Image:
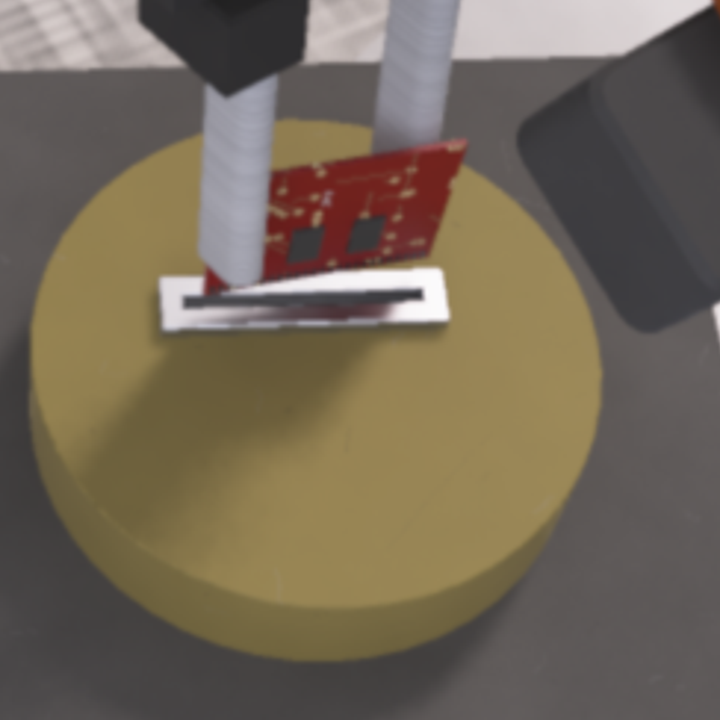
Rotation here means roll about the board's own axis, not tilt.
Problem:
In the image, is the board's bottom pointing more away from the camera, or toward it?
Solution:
away
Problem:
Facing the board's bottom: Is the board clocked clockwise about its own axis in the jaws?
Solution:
no
